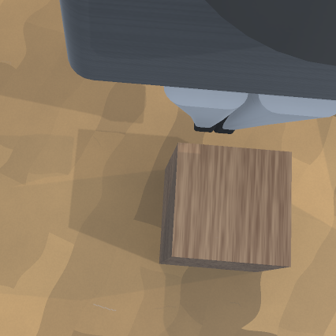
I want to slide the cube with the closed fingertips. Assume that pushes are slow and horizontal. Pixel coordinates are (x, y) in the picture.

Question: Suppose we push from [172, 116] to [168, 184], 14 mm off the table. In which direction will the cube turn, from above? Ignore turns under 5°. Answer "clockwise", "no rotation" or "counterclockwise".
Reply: counterclockwise
